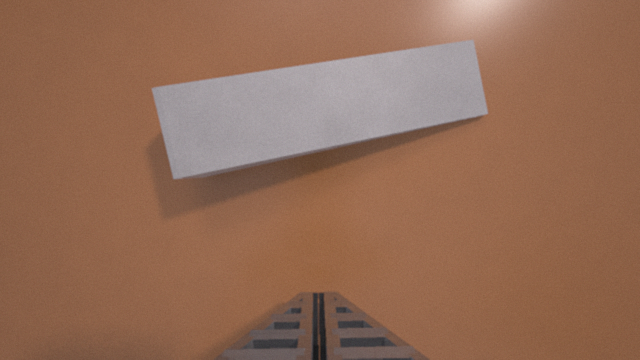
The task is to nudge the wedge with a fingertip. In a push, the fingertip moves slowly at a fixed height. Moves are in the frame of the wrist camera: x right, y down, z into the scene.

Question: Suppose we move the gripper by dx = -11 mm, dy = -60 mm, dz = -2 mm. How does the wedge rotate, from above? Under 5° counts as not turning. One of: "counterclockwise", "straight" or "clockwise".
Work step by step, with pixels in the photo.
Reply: The push goes from [318, 300] to [286, 132].
In the photo, it goes mostly up.
The center of mass is at [297, 114].
The push's line passes left of the center of mass.
Pushing up, left of the center of mass, turns it clockwise.
Answer: clockwise
